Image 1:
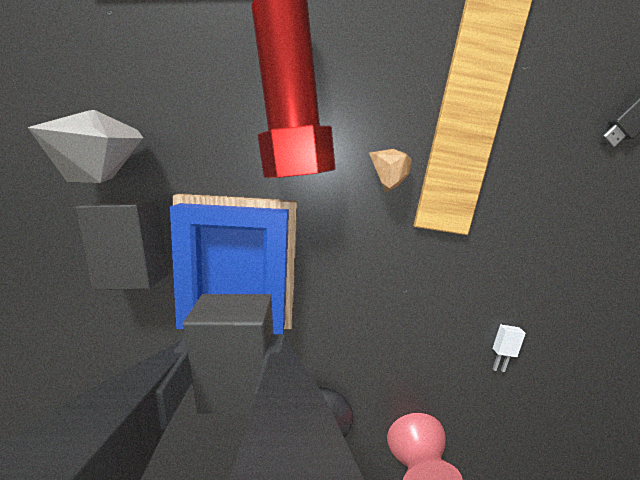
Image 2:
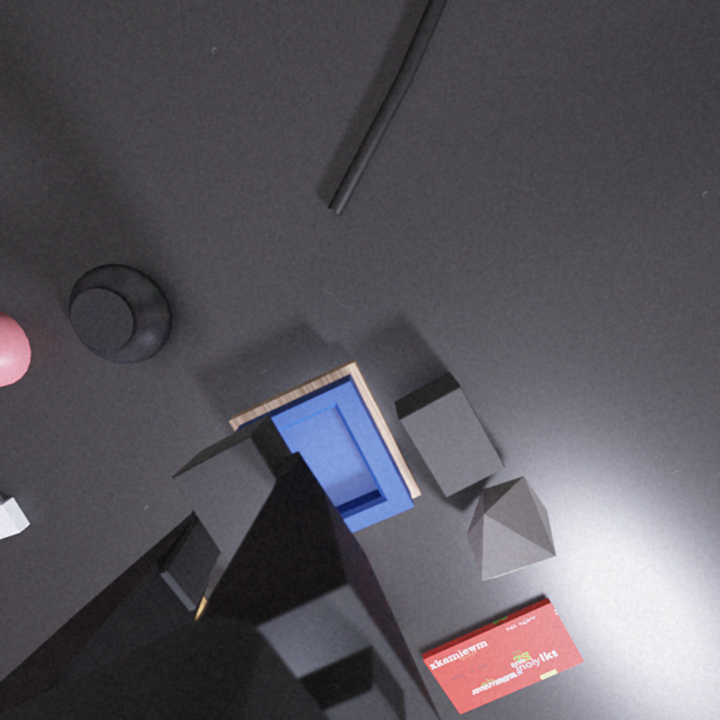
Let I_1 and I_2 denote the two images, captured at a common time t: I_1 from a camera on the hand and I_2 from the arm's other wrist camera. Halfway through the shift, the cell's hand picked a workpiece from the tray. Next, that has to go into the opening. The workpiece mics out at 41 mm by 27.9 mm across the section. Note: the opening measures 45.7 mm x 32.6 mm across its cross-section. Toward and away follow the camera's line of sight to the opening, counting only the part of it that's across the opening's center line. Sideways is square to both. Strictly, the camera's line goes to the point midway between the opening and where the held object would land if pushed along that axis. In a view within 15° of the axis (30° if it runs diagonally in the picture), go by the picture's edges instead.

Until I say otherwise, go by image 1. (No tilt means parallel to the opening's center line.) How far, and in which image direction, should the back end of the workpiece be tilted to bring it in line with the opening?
3° to the left
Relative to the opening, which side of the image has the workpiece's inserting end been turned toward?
Left
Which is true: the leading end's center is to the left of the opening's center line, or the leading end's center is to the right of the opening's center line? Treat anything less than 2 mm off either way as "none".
Right
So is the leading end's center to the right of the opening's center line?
Yes
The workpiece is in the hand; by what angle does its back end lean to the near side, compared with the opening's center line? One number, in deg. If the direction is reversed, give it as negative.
-5
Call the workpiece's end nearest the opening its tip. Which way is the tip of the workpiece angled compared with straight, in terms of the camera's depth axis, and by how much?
Toward the camera, 5°
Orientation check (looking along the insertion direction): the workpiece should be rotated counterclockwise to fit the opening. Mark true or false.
False
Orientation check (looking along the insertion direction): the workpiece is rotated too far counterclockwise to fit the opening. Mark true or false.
True
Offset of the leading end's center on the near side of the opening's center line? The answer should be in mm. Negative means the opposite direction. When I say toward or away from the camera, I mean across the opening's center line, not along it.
-10
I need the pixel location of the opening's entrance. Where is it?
[228, 275]
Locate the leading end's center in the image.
[241, 336]
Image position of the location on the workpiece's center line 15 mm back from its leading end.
[232, 359]
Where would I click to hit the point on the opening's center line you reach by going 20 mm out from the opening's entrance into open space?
[216, 291]
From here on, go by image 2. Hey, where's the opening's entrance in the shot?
[324, 470]
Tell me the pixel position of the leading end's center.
[265, 481]
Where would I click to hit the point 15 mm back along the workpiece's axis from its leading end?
[252, 503]
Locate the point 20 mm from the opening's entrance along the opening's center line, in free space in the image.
[319, 497]
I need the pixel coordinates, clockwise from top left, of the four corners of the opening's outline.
[263, 440], [334, 408], [382, 498], [314, 527]
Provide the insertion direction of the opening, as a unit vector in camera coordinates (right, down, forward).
[0.00, -0.24, 0.97]
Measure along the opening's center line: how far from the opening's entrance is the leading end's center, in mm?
26 mm
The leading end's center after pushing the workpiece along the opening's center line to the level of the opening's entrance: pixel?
[279, 447]
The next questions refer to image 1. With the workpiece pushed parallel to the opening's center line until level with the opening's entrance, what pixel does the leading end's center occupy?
[252, 309]
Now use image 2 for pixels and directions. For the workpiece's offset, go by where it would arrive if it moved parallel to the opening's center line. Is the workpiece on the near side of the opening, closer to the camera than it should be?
Yes
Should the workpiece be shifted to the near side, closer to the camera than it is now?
No
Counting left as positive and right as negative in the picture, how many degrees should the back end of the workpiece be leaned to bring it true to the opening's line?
-4°
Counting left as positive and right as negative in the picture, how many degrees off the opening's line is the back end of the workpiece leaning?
4°
